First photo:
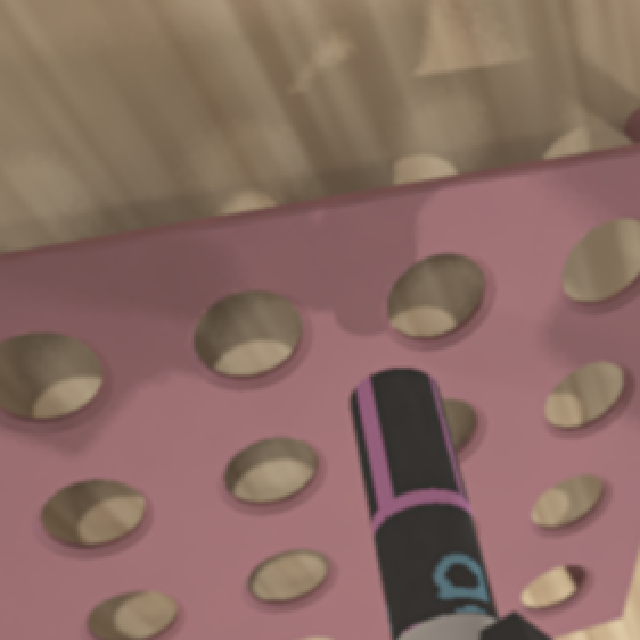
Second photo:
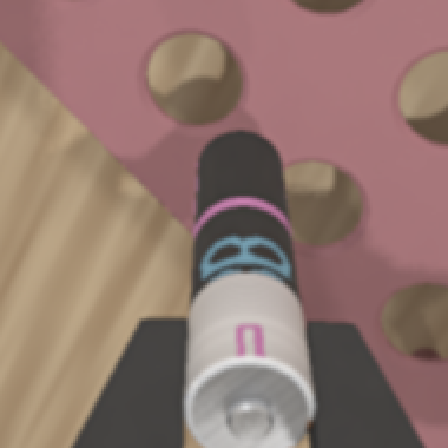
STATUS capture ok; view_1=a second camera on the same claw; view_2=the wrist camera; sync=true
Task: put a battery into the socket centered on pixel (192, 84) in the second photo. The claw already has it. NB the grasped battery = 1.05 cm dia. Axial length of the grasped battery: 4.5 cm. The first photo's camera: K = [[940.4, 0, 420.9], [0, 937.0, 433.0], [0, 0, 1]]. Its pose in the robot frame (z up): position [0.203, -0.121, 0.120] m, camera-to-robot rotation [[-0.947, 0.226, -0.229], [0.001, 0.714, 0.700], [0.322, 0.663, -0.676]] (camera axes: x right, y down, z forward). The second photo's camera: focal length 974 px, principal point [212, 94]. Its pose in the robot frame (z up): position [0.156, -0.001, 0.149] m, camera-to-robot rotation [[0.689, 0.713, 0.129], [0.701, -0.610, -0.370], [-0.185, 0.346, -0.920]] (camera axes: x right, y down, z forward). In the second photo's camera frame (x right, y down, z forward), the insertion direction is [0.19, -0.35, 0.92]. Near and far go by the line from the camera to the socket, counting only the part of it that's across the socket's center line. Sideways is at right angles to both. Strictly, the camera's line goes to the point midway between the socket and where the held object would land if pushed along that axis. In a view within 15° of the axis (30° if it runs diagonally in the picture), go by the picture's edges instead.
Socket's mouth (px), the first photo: [439, 302]
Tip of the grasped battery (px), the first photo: [393, 396]
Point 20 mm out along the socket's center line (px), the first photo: [500, 405]
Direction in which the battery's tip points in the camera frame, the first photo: [-0.18, -0.76, 0.62]
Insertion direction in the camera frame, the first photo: [-0.32, -0.66, 0.68]
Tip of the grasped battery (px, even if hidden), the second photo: [239, 167]
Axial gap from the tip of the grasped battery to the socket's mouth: 12.7 mm
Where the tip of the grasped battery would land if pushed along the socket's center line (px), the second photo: [254, 128]
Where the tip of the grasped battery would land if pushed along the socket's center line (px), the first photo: [363, 331]
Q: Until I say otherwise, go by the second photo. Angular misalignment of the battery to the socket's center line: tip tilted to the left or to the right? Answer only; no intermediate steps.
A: Left
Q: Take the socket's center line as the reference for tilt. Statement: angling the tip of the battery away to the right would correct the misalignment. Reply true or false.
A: true
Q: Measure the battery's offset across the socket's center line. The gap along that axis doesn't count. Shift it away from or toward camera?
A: Toward
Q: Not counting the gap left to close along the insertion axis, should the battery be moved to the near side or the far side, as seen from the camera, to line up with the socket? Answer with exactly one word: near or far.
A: near
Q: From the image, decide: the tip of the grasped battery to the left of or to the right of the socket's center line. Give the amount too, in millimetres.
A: 10.1 mm right
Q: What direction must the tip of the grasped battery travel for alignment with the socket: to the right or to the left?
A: Left
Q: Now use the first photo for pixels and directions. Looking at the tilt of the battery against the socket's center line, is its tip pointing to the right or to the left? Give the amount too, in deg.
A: 10.0° right
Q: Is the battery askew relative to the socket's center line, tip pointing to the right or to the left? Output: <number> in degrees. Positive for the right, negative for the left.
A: 10.0
